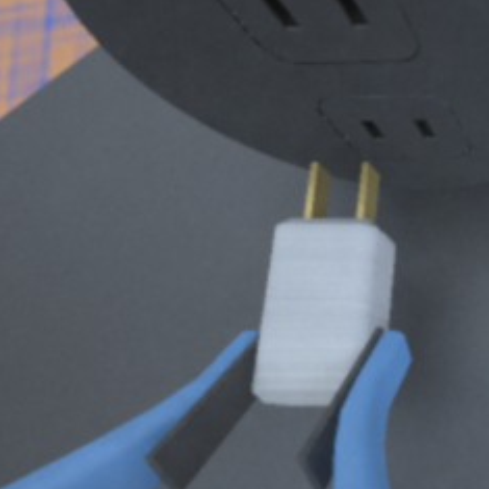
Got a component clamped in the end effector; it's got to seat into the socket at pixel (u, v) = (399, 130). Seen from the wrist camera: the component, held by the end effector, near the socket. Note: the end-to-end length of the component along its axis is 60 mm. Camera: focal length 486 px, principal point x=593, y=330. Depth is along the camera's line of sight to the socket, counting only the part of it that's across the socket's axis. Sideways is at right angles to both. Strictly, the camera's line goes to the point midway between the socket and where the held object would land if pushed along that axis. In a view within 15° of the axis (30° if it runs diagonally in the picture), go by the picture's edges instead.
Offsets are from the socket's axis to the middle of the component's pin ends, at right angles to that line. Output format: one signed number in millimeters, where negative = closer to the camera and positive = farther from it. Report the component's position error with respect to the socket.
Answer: 13.7
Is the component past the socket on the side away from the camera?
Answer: Yes
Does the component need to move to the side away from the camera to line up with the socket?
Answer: No
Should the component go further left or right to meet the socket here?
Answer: right
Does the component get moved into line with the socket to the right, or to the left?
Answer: right
